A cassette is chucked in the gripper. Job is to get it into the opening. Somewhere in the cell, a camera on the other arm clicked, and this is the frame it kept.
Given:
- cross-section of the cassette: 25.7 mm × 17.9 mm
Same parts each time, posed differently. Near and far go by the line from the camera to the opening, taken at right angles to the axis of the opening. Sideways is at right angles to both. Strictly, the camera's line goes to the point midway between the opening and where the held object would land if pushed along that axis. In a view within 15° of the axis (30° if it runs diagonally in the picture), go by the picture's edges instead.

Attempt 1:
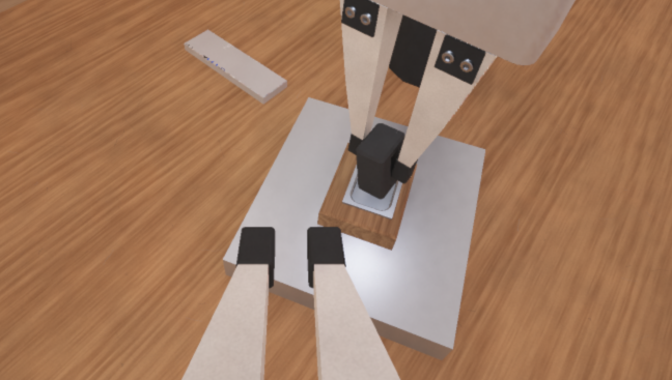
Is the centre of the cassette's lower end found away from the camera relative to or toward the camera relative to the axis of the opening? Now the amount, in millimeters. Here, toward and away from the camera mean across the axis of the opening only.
Away, 2.0 mm
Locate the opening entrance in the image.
[375, 185]
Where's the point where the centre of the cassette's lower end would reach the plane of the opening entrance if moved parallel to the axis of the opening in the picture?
[379, 184]

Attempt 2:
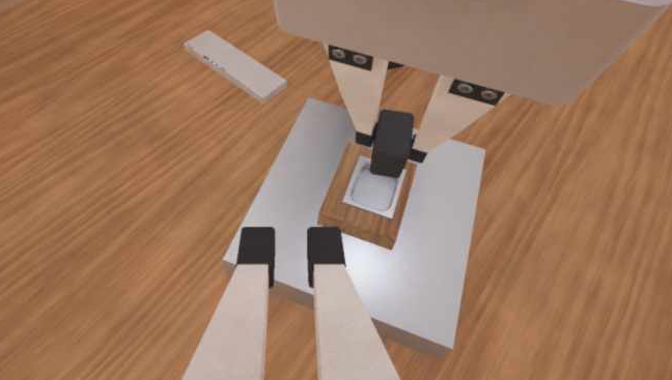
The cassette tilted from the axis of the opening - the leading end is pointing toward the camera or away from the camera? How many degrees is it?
Away, 20°
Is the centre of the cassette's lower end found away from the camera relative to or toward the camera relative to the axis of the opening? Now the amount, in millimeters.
Away, 6.1 mm
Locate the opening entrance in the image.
[375, 185]
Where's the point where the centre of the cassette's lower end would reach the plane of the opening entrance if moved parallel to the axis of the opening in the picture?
[380, 178]

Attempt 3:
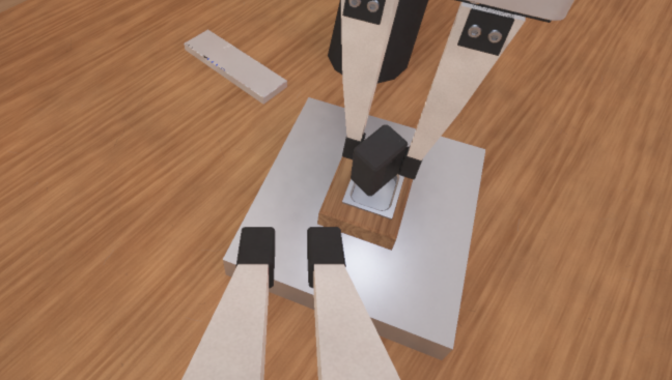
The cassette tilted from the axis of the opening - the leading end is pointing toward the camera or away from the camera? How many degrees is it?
Away, 12°
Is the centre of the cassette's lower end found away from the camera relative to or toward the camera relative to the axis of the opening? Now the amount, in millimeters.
Away, 0.1 mm
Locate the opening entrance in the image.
[375, 185]
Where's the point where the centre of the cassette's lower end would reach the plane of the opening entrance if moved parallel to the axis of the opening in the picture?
[371, 184]

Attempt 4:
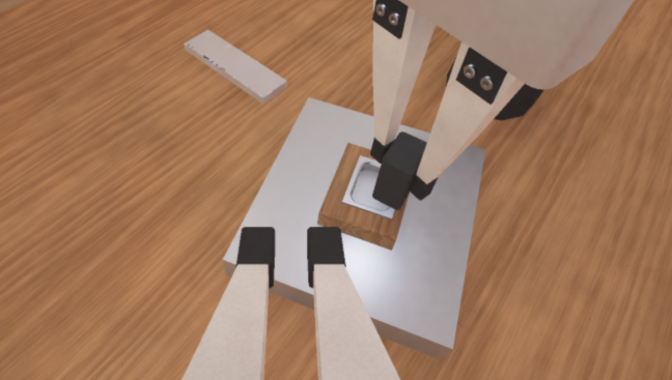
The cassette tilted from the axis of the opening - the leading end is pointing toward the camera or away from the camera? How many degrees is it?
0°
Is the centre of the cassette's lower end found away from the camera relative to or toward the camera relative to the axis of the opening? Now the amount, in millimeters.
Toward, 4.4 mm
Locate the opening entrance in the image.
[375, 185]
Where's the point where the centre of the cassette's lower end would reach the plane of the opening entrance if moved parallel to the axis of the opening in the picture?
[391, 196]

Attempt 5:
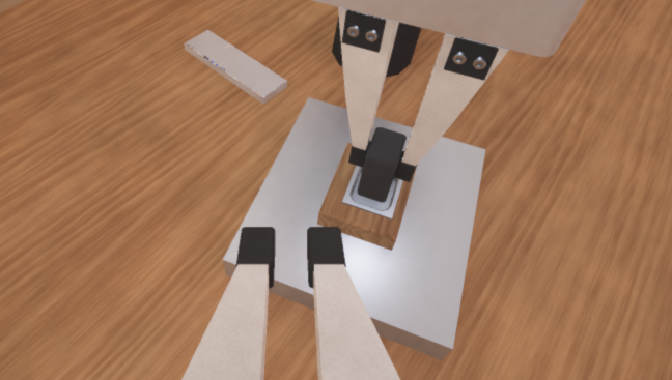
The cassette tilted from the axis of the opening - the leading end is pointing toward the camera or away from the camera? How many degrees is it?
0°
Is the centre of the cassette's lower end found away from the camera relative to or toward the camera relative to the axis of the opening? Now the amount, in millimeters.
0.0 mm
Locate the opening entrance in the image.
[375, 185]
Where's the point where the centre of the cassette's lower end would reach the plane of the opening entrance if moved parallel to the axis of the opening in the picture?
[375, 185]

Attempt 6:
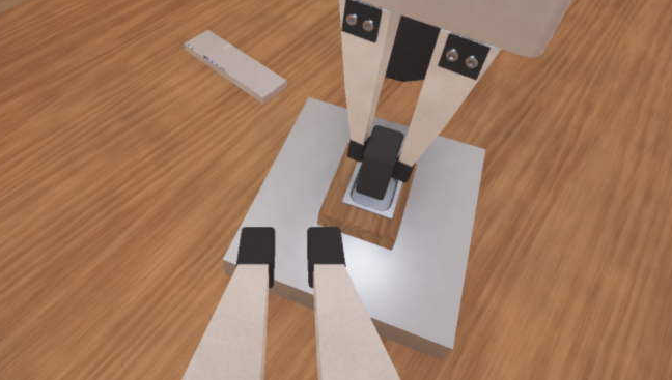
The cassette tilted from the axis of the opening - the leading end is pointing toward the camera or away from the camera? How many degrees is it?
0°
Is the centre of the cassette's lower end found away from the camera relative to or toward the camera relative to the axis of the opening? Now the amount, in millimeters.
Away, 2.3 mm
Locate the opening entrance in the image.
[375, 185]
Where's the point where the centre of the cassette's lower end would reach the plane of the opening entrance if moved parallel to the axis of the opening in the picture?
[373, 181]

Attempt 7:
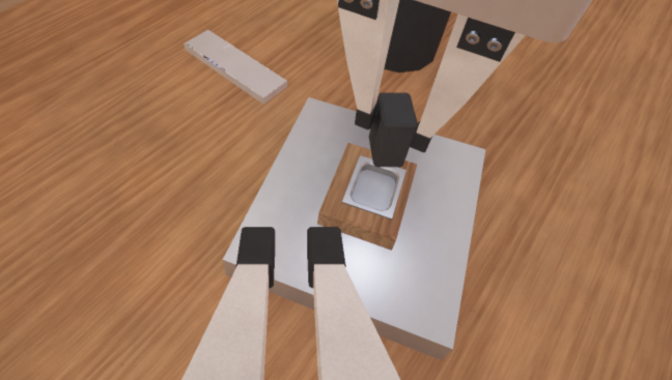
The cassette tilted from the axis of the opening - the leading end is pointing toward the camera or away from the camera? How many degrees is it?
0°
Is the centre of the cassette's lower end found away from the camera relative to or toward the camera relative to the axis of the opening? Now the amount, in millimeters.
Away, 11.6 mm
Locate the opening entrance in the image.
[375, 185]
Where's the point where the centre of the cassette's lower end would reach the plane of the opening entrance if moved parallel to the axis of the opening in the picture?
[379, 171]

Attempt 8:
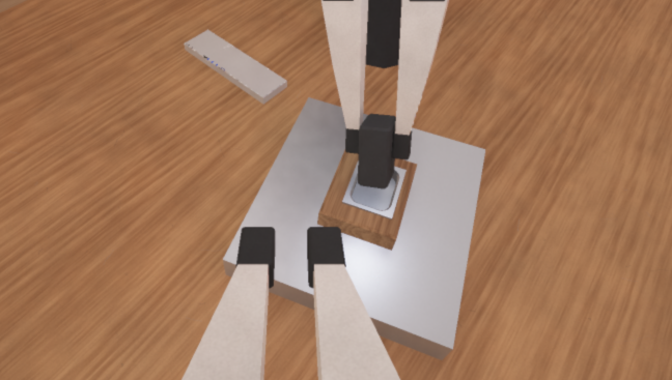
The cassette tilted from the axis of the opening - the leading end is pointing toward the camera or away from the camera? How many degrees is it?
Toward, 26°
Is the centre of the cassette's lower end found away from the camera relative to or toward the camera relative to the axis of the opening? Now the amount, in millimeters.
0.0 mm
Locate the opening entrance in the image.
[375, 185]
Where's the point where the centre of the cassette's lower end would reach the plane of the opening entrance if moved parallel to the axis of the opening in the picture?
[374, 185]
